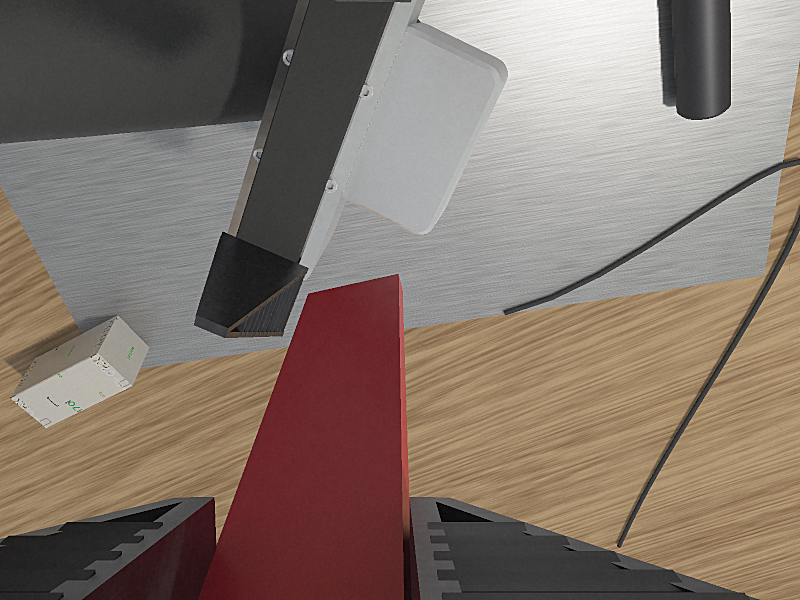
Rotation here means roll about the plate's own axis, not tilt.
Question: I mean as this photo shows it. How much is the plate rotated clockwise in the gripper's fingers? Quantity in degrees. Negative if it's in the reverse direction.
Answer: -13
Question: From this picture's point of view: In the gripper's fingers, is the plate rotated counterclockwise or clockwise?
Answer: Counterclockwise
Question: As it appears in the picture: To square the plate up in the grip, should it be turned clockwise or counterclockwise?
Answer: Clockwise
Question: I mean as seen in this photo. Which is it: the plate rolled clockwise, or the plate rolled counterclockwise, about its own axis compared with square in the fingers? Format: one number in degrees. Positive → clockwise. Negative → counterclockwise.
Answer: -13
